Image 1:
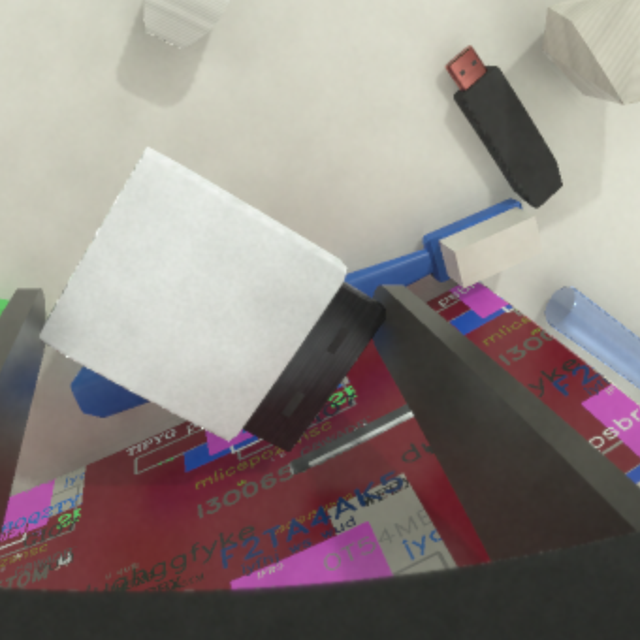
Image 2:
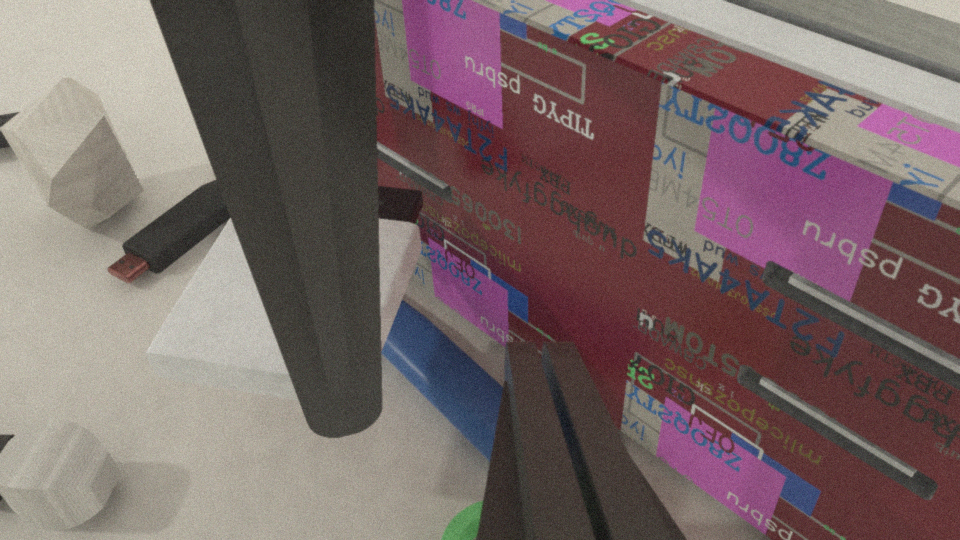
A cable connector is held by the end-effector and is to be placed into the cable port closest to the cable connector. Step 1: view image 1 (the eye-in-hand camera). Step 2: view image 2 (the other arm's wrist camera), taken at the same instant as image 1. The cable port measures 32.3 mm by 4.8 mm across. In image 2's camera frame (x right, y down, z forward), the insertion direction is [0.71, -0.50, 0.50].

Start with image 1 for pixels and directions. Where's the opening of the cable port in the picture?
(367,432)

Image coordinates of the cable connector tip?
(337,381)

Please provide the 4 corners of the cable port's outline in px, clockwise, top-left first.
(288,462), (437,387), (446,398), (292,476)

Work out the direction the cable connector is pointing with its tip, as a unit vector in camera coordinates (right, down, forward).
[0.86, 0.50, 0.12]

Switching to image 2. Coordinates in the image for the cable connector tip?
(348,189)

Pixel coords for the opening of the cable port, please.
(400,163)

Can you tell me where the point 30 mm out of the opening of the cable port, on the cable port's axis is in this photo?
(285,230)

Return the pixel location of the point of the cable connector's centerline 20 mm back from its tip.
(314,256)

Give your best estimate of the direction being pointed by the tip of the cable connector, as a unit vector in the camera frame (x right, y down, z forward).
[0.22, -0.70, 0.68]

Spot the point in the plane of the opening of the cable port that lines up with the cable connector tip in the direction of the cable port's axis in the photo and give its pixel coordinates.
(403,157)

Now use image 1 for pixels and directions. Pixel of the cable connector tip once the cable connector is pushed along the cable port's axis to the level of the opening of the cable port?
(364,441)

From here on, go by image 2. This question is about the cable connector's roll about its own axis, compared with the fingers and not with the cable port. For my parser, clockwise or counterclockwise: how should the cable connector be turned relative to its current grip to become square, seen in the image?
counterclockwise

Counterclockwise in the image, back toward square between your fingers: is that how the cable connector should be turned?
Yes

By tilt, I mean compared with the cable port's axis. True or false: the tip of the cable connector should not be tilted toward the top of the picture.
True

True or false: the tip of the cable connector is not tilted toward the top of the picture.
False

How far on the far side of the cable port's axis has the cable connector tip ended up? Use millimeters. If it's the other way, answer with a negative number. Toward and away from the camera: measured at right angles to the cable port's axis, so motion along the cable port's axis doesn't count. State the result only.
-3

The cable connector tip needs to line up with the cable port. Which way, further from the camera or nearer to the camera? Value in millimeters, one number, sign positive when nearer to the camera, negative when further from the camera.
-3

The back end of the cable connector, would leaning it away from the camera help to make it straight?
Yes

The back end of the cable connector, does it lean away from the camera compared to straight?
No

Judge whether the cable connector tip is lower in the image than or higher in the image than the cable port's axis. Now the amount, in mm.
1 mm higher

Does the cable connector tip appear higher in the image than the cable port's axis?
Yes

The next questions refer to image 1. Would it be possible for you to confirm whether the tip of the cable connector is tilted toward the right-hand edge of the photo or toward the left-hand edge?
It is tilted toward the right-hand edge.

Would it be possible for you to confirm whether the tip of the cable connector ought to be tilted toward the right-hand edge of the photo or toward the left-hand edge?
It ought to be tilted toward the left-hand edge.
